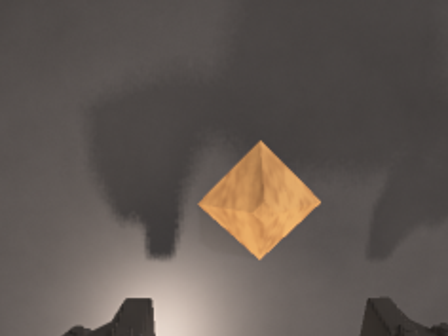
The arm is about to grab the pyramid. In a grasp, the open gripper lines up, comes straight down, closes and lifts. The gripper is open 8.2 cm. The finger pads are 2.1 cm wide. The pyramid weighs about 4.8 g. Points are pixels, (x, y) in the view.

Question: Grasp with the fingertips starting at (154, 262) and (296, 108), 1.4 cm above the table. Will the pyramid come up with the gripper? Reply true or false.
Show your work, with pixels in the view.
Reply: Way in: clear.
Between the pads: nothing. They close 0.4 cm short of it.
Answer: false
